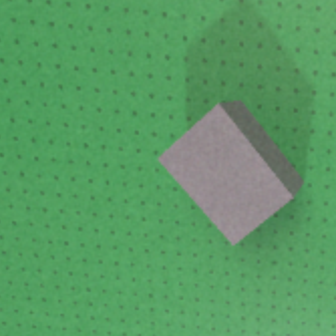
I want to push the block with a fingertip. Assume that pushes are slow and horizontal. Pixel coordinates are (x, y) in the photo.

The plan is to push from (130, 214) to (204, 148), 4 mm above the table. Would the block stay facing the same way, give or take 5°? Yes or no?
No
